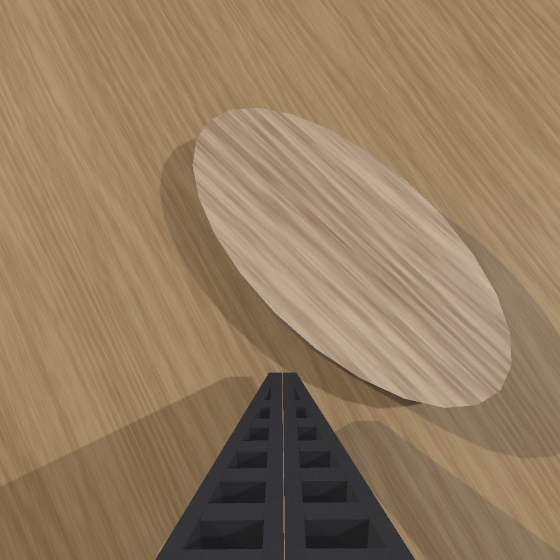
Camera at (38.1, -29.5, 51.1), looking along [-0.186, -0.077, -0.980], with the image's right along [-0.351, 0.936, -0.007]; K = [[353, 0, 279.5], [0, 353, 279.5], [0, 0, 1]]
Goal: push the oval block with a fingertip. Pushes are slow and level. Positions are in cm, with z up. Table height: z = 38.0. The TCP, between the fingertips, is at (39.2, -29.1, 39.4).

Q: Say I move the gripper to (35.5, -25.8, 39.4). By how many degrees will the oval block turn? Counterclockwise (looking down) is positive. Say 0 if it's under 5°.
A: 28
